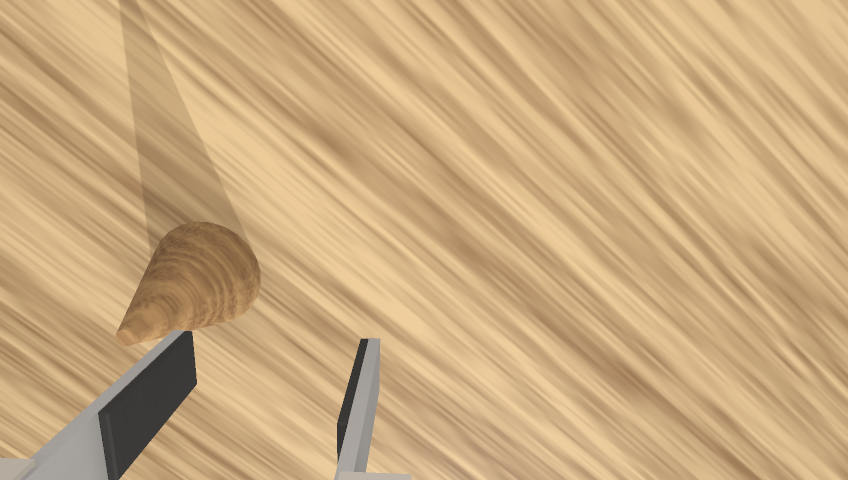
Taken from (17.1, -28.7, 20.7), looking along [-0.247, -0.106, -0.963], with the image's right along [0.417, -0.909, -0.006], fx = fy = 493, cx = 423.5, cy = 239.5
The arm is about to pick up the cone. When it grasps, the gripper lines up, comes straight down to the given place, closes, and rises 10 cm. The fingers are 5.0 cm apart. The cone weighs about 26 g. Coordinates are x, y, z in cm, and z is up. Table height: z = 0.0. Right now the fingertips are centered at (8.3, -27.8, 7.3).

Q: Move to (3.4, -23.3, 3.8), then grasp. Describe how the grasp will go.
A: The fingers miss it, and close on air.

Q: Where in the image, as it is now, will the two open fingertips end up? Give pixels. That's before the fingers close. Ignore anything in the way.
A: (88, 372) and (217, 377)

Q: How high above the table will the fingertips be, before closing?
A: 3.8 cm
